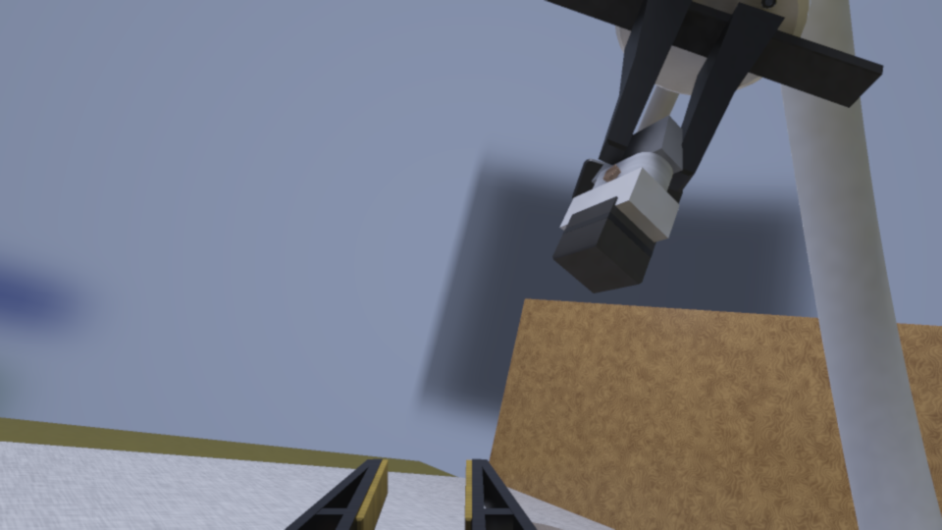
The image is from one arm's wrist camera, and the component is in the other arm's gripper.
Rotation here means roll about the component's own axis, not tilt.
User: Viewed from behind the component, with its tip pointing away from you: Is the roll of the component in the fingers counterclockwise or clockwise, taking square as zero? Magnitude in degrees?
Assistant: counterclockwise, 30°
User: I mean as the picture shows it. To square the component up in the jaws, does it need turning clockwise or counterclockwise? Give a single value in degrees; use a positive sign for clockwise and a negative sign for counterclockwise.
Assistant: -30
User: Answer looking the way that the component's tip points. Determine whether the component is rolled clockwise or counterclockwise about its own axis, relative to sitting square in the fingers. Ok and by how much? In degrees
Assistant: counterclockwise, 30°
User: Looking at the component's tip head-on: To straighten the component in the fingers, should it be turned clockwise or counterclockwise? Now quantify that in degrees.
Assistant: counterclockwise, 30°
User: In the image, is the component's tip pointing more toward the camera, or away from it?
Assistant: toward
